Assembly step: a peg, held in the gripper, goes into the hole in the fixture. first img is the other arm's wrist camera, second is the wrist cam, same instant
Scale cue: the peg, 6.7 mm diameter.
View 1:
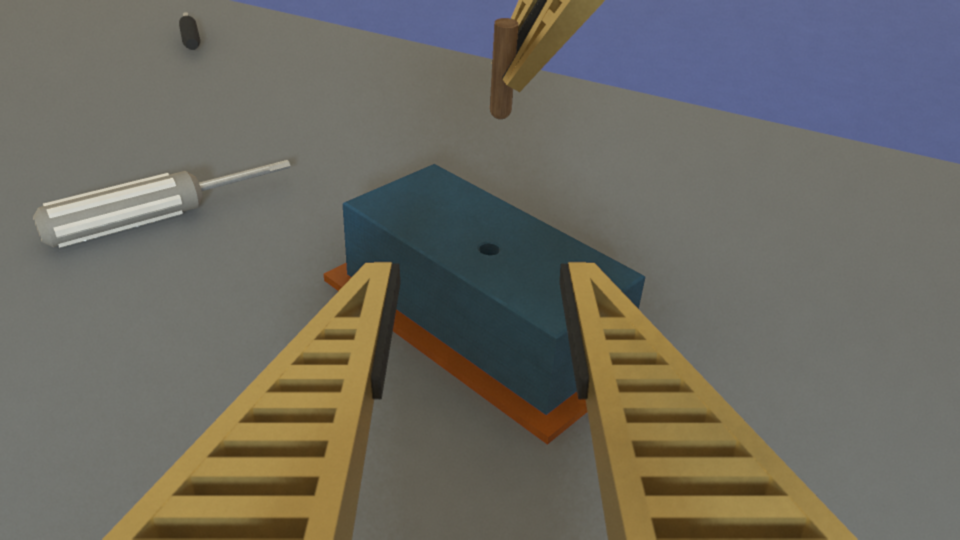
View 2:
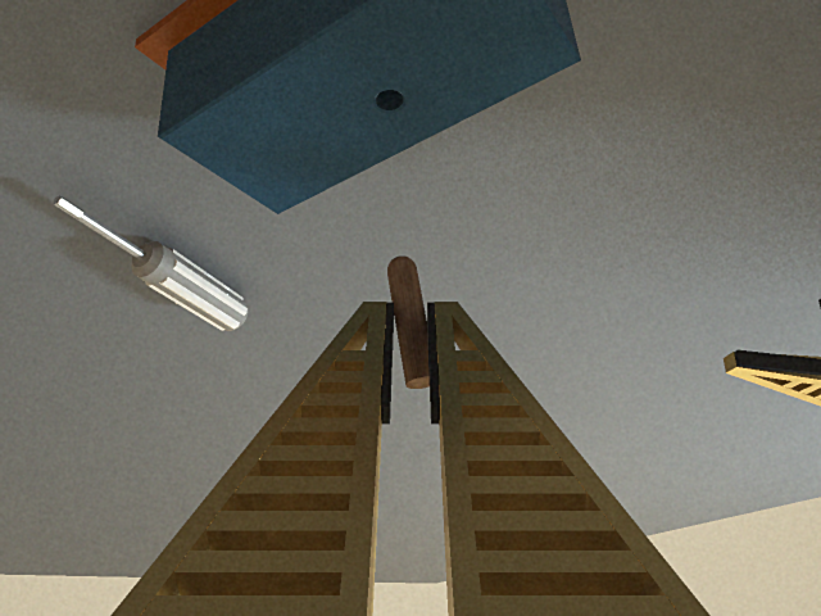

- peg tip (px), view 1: [500, 117]
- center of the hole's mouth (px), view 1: [489, 248]
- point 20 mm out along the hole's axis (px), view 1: [492, 197]
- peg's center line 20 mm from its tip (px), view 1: [504, 56]
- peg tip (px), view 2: [399, 258]
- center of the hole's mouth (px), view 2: [389, 101]
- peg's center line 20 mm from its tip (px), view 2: [414, 338]
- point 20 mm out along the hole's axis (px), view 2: [394, 163]
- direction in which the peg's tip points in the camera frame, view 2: [-0.16, -0.88, 0.44]
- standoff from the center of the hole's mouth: 48 mm
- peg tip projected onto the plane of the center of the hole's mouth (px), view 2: [388, 99]
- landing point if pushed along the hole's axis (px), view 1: [491, 247]
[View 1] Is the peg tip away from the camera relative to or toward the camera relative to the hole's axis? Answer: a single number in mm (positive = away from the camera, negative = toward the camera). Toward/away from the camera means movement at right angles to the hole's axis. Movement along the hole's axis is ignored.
1
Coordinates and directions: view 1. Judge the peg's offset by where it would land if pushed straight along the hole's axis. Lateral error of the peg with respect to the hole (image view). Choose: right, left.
Right
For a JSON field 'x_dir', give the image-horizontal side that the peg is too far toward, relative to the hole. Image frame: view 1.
right
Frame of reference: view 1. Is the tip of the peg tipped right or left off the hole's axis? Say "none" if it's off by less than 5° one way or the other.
none
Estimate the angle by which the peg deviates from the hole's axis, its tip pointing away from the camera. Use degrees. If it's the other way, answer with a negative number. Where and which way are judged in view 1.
5.3
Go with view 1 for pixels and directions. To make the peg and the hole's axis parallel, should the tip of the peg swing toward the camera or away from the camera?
toward
